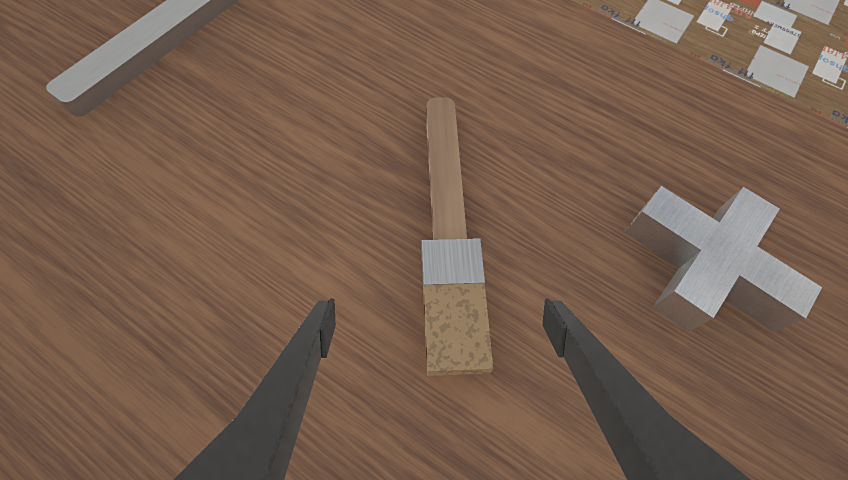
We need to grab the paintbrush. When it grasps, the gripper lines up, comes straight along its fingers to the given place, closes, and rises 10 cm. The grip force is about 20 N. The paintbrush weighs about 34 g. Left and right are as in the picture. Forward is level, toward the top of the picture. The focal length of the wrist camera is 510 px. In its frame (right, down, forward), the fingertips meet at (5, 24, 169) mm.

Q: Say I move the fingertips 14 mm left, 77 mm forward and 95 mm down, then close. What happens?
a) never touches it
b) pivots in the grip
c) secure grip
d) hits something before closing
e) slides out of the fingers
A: d
